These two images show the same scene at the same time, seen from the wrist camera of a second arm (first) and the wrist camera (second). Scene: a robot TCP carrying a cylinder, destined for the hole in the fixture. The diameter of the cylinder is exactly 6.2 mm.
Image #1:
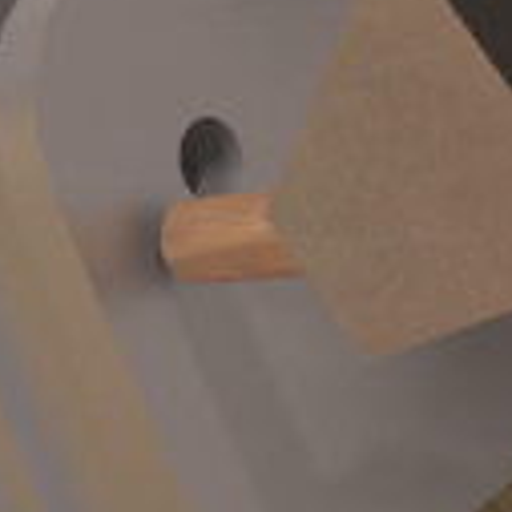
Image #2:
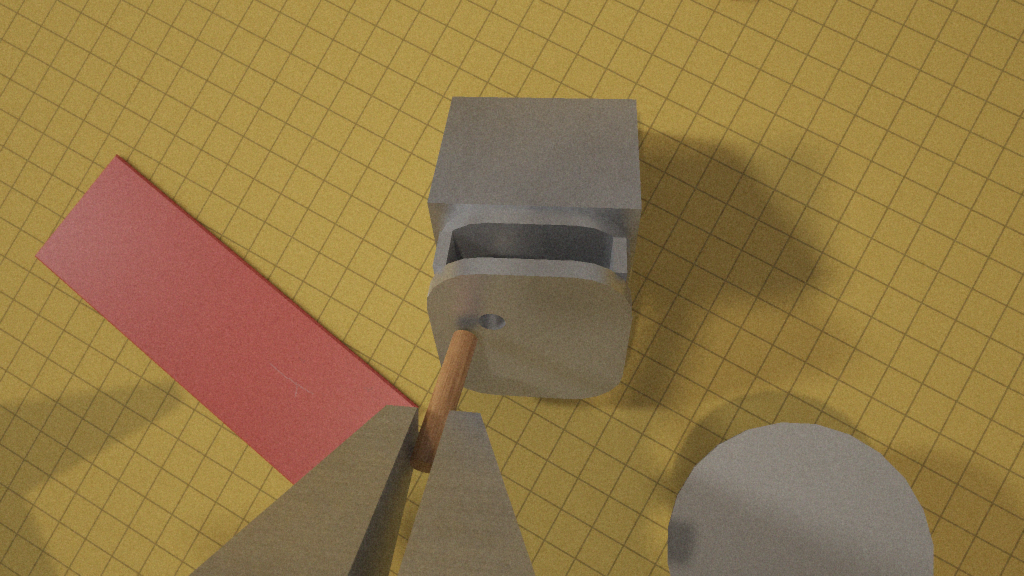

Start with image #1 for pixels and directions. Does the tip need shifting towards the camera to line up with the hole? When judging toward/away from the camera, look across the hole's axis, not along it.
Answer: No

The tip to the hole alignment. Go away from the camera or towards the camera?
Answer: Away

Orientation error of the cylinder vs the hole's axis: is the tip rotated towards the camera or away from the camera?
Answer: Away
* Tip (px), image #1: (196, 240)
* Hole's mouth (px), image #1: (211, 160)
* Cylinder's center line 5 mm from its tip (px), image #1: (238, 237)
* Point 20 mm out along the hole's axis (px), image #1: (410, 126)
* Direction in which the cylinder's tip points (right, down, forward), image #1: [-0.65, 0.04, 0.76]
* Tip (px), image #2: (465, 337)
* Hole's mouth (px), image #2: (491, 321)
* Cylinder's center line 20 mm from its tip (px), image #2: (441, 410)
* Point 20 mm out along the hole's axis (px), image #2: (482, 396)
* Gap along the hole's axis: 2.3 mm
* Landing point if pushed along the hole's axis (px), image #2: (466, 329)
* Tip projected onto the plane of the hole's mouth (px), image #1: (174, 244)
